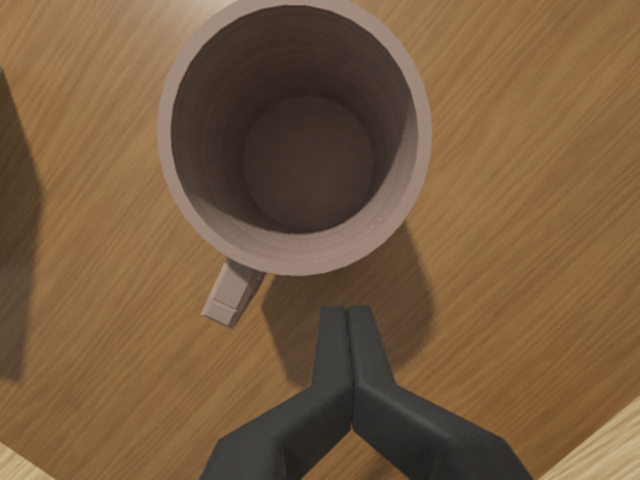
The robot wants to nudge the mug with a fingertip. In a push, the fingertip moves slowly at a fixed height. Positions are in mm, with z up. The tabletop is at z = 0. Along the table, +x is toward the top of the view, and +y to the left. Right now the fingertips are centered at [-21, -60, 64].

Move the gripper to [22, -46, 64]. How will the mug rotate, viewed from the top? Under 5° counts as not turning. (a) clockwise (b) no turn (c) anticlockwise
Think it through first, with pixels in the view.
The push goes from [345, 329] to [301, 199].
In the view, it goes mostly up.
The center of mass is at [297, 173]. Projected to the push's height, it's at [288, 167].
The push's line passes through the center of mass.
Pushing up, through the center of mass, slides it with almost no turn.
Answer: b

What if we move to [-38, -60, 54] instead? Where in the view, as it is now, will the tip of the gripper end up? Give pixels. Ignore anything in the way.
[342, 359]

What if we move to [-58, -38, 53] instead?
[284, 406]

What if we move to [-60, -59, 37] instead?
[337, 384]

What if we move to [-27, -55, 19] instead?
[327, 298]

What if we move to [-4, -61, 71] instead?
[352, 287]

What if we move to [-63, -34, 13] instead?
[287, 359]
